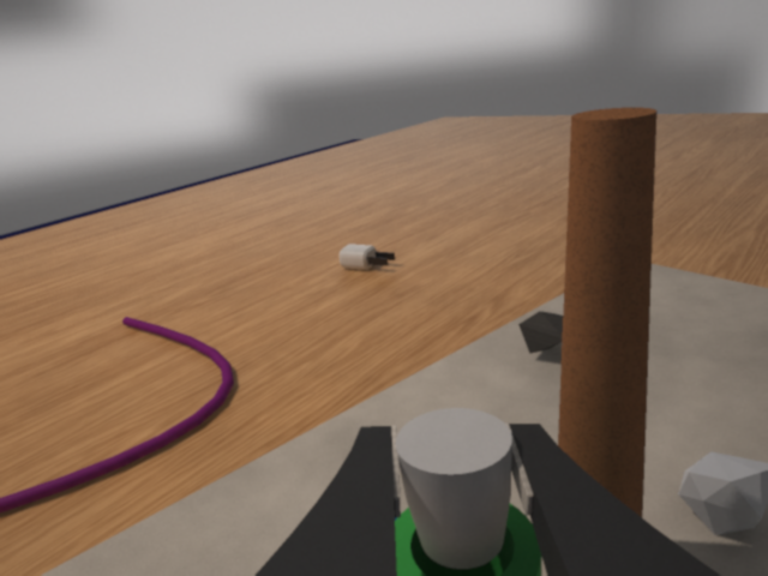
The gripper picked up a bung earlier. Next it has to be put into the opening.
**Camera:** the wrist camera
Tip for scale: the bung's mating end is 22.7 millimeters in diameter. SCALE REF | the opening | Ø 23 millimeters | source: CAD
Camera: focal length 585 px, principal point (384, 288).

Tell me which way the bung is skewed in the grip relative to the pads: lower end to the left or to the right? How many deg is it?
right, 6 deg
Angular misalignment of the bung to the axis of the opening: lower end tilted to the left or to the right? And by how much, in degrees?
0 deg
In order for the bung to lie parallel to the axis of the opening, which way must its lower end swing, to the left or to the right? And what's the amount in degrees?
0 deg
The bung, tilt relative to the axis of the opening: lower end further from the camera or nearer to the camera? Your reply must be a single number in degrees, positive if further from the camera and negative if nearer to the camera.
-4
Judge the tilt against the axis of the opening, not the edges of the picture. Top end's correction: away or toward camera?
toward
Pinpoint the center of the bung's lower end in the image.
(461, 537)
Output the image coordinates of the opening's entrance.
(461, 543)
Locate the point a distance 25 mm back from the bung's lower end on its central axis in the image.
(453, 440)
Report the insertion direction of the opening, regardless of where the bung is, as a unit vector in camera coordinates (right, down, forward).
[0.11, 0.92, 0.38]
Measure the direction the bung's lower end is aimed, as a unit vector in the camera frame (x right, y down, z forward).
[0.11, 0.94, 0.32]
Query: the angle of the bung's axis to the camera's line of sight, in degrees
48 deg
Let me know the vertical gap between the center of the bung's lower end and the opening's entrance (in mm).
1.9 mm
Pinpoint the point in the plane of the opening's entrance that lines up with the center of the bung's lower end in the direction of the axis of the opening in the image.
(462, 543)
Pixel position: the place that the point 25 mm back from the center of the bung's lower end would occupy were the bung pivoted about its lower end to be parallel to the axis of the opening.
(454, 445)
